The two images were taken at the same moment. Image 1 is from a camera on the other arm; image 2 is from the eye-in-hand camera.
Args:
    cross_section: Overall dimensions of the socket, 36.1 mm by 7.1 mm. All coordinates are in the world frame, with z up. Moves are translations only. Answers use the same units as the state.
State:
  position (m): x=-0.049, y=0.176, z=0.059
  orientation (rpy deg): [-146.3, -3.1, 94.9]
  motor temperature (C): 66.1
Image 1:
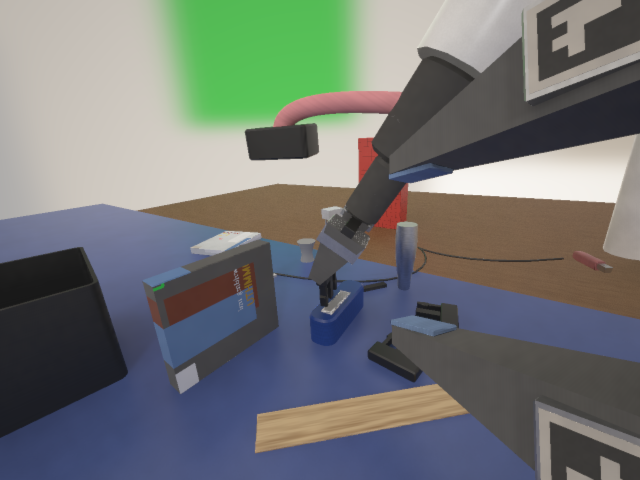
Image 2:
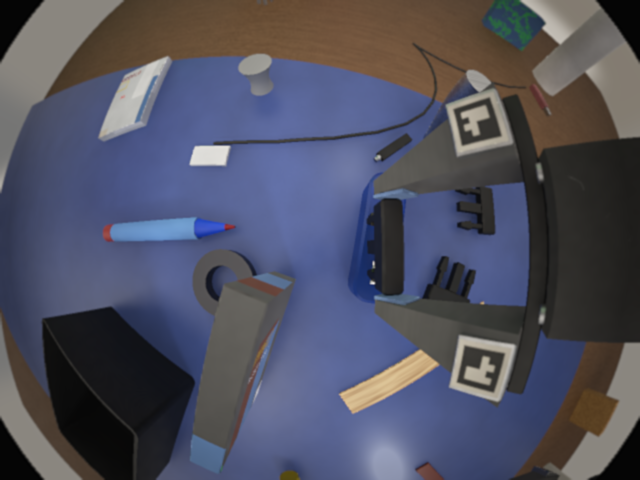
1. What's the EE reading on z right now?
0.059 m
